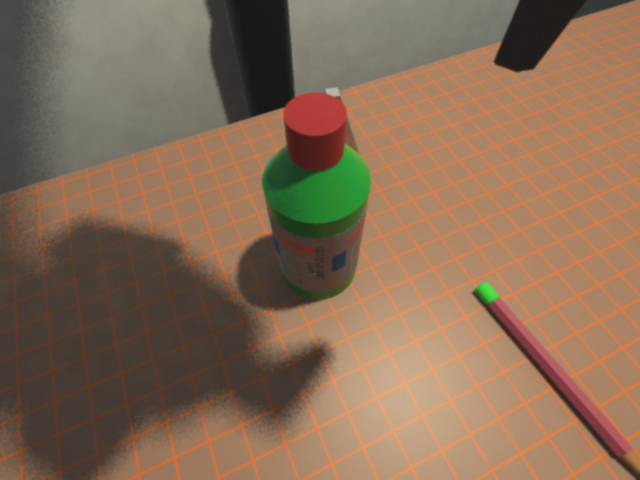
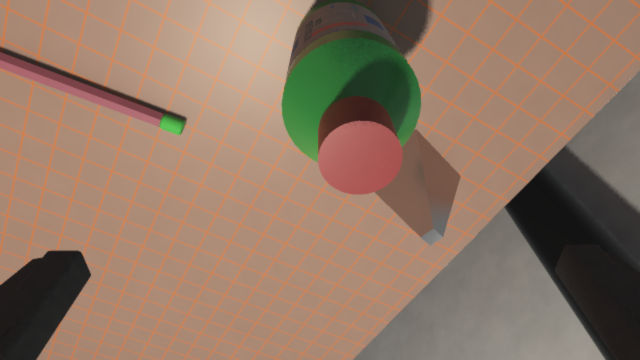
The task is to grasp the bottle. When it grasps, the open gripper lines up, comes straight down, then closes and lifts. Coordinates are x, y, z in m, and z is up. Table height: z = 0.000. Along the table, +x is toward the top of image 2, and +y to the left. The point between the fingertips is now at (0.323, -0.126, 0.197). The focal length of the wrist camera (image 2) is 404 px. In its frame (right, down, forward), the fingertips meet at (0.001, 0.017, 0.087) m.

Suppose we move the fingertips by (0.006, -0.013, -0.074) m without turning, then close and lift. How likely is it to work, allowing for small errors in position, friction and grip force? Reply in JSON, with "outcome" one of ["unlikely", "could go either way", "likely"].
{"outcome": "could go either way"}

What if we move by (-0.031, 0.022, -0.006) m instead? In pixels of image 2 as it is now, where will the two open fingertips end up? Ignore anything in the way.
(51, 332) and (426, 328)

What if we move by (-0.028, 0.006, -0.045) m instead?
(157, 229) and (449, 226)

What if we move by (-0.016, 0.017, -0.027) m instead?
(88, 237) and (434, 233)
